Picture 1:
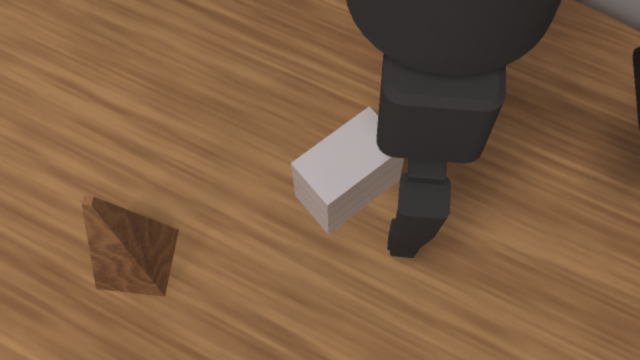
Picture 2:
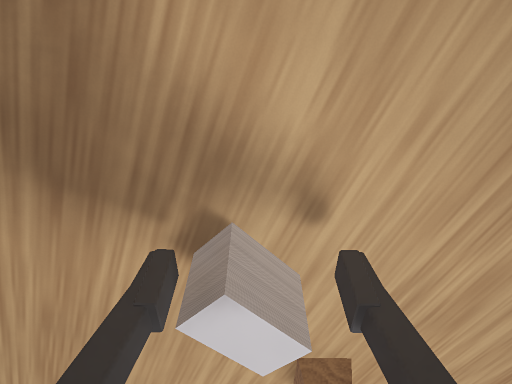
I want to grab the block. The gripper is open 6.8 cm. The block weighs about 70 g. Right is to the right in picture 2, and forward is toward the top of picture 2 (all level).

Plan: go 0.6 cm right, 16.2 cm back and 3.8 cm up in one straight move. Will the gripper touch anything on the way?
Yes.
